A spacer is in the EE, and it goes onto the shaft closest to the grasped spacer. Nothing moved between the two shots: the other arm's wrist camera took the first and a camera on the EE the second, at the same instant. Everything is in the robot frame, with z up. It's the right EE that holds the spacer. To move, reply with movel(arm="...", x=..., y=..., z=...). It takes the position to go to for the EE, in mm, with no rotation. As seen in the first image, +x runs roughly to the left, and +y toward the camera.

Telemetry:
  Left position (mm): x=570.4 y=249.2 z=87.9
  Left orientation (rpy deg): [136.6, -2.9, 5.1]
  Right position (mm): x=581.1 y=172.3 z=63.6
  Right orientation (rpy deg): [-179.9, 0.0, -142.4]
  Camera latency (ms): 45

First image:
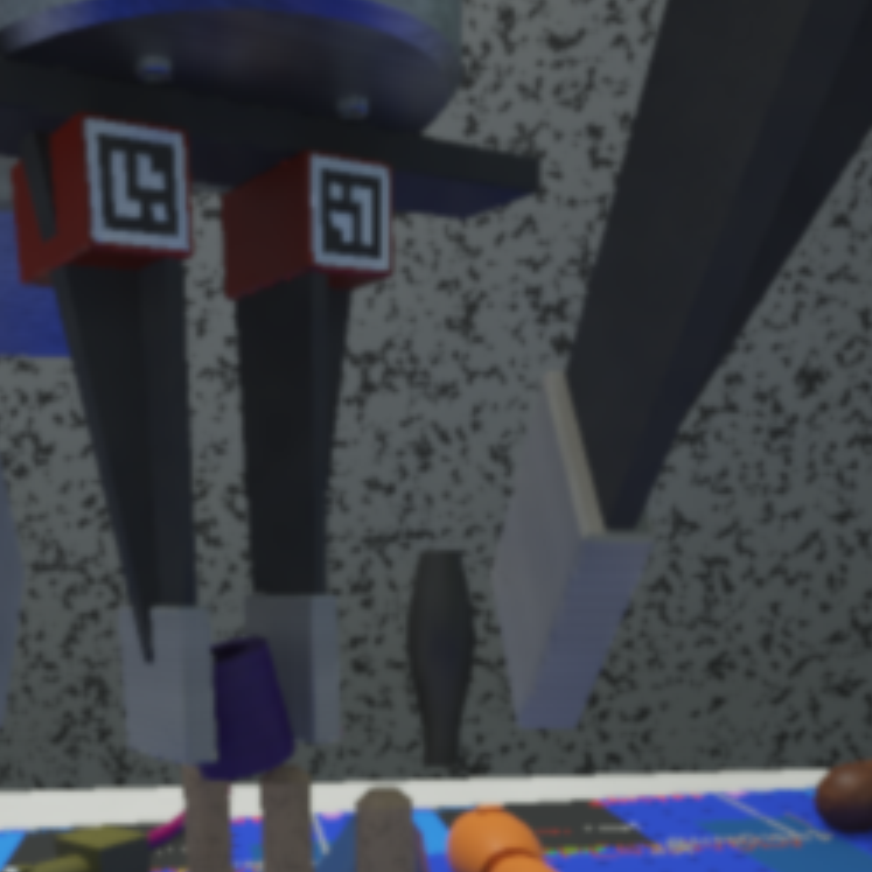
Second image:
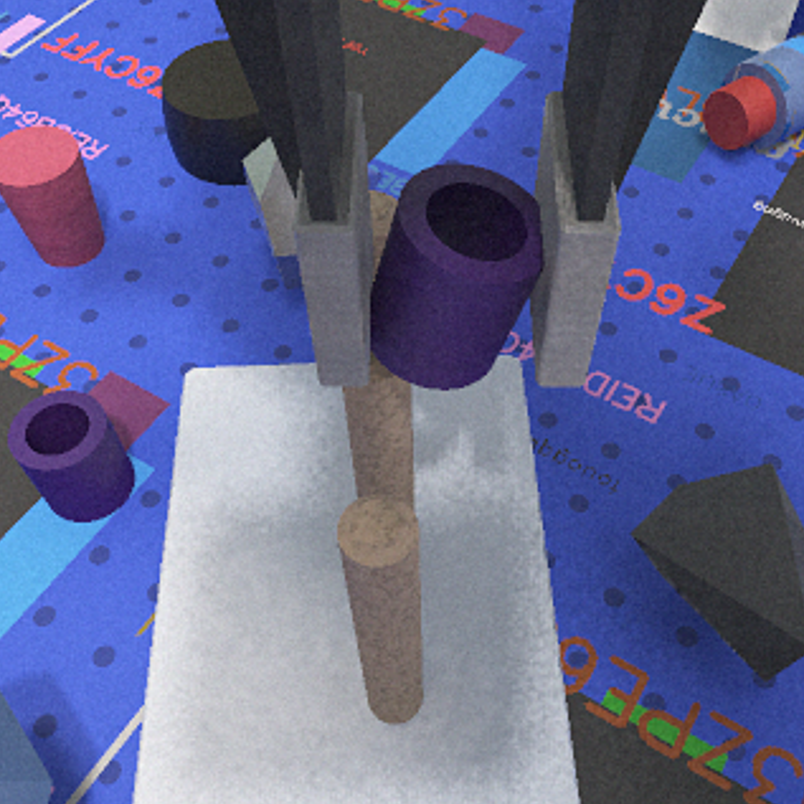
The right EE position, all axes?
x=581.1 y=172.3 z=63.6
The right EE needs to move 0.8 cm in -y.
movel(arm="right", x=581.1, y=164.3, z=63.6)
